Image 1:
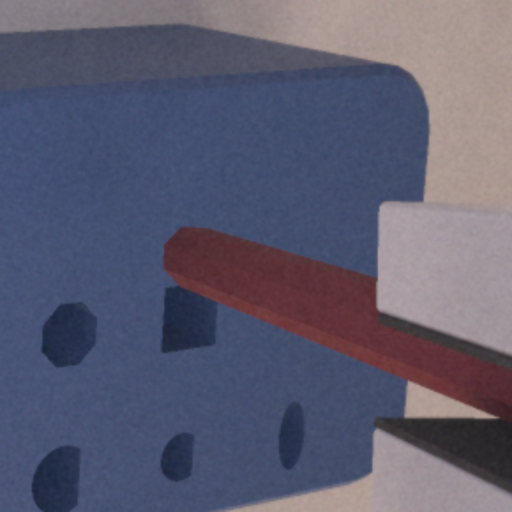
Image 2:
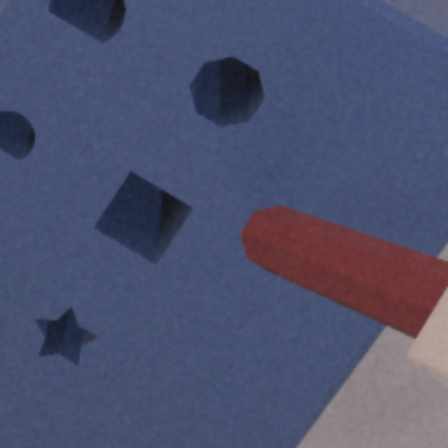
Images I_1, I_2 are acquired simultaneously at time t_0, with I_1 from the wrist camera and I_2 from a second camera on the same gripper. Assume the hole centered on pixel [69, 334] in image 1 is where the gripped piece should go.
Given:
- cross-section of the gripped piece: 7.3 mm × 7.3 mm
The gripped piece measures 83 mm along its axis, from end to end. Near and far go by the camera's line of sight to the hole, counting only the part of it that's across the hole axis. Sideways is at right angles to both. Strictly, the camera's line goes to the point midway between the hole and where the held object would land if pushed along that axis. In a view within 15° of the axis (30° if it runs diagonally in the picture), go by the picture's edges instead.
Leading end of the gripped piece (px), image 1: [191, 256]
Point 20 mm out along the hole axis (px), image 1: [172, 388]
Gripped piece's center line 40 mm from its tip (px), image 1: [343, 310]
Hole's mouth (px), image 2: [227, 91]
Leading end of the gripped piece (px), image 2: [272, 237]
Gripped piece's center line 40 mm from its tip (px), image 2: [424, 297]
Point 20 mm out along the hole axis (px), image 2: [228, 138]
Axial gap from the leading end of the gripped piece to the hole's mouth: 10.3 mm
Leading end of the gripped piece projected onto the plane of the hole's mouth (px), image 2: [269, 209]
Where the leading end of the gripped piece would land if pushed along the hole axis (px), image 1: [138, 235]
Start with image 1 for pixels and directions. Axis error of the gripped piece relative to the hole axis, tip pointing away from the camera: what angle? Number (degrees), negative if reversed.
22
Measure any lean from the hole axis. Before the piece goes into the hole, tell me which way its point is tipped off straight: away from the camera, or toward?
Away
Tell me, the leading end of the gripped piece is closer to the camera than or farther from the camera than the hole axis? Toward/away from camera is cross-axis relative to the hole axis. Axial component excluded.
Farther
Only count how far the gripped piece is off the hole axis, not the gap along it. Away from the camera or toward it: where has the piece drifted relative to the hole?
Away from it
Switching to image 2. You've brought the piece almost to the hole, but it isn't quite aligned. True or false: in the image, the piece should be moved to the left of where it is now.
True
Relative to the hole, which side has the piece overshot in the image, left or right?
Right
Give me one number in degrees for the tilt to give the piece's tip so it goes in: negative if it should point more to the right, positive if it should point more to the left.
-19°
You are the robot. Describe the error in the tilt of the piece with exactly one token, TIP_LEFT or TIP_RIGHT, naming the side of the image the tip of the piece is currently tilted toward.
TIP_LEFT
